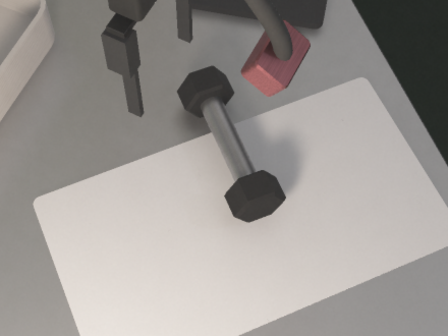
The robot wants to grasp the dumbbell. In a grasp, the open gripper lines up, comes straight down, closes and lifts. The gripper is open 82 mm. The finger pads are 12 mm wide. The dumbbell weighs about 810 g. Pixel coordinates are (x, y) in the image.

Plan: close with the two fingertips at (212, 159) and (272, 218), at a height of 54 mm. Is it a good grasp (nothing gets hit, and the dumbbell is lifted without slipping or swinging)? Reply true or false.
false
